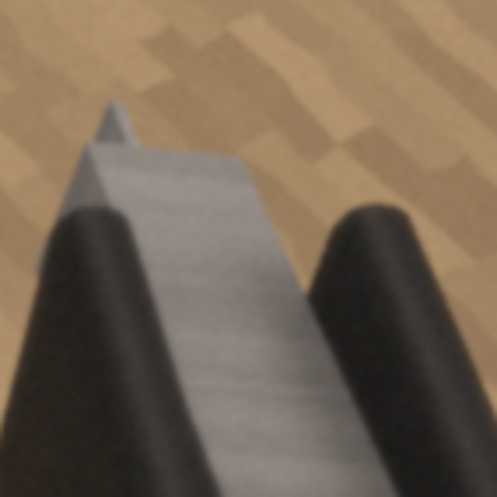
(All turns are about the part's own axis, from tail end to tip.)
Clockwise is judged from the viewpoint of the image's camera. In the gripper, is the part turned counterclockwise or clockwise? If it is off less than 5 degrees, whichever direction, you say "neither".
clockwise
